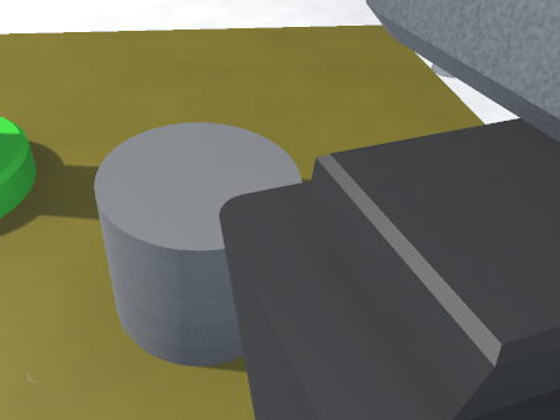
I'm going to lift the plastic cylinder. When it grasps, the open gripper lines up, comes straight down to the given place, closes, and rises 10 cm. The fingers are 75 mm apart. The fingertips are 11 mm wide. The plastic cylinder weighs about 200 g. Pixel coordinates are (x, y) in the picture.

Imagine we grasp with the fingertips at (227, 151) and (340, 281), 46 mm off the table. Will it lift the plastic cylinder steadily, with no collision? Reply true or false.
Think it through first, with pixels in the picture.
Way in: clear.
The fingers overlap it by 15 mm from their tips.
They meet a corner or a slope.
That's too steep for friction to hold.
Answer: false
